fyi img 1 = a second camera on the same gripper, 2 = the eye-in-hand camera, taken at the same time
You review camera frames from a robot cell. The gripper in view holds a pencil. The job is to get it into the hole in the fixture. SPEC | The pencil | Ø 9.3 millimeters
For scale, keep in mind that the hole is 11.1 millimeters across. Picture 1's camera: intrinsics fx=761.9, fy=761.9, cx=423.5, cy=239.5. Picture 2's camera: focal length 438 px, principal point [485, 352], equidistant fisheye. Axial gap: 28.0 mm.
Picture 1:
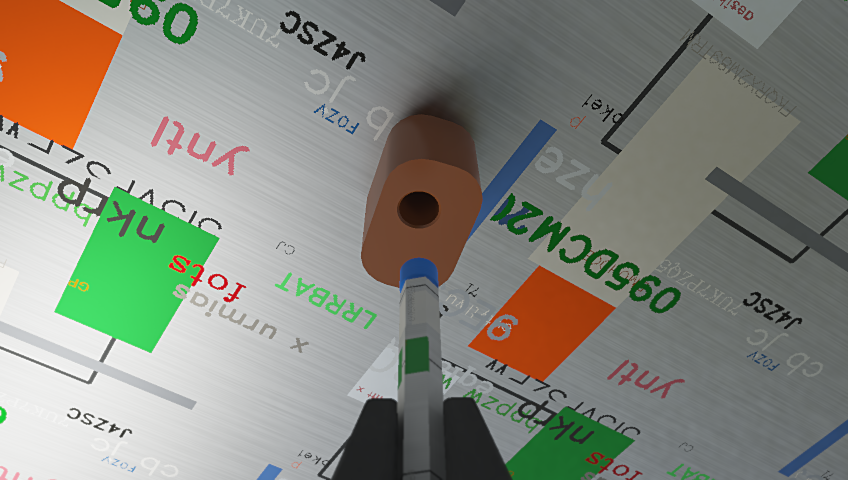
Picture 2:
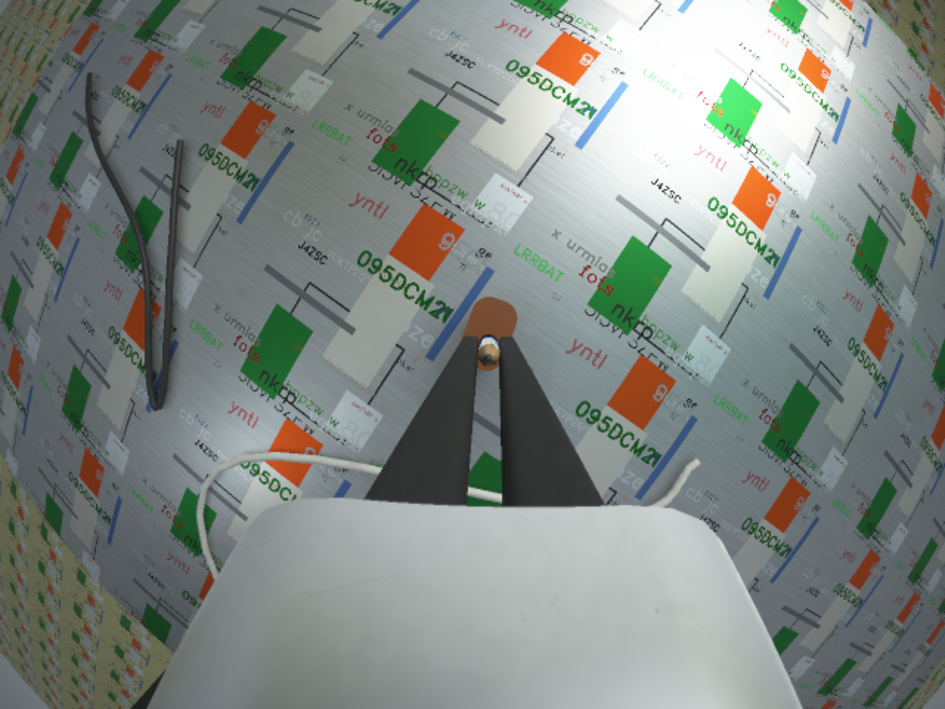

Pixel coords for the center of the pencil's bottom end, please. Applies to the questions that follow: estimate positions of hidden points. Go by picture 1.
[418, 270]

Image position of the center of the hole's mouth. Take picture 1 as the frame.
[419, 209]

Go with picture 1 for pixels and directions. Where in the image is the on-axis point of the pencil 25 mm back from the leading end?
[419, 337]

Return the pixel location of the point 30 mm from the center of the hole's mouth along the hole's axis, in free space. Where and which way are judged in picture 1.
[419, 273]

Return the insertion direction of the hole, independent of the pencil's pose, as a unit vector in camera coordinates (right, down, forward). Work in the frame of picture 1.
[-0.01, -0.55, 0.83]

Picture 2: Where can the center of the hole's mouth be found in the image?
[488, 344]

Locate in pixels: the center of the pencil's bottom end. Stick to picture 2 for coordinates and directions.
[488, 345]

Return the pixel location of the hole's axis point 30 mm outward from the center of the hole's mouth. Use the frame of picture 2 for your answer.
[488, 346]

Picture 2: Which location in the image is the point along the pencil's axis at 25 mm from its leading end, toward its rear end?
[488, 348]

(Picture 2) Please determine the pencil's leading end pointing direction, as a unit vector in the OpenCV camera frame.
[0.01, -0.07, 1.00]

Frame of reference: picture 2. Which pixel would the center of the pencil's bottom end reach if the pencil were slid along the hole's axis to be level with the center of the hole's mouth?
[488, 343]

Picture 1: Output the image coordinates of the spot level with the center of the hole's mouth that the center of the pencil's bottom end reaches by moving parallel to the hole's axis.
[418, 212]
